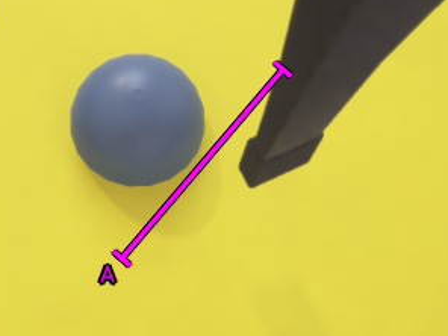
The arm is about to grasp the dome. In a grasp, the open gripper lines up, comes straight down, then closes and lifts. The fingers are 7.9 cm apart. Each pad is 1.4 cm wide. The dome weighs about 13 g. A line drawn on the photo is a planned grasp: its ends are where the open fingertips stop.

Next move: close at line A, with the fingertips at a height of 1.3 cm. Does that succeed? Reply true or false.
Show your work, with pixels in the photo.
Open fingertips: (121, 258) and (283, 69)
Way in: clear.
Between the pads: nothing. They close 0.3 cm to the side of it.
Answer: false
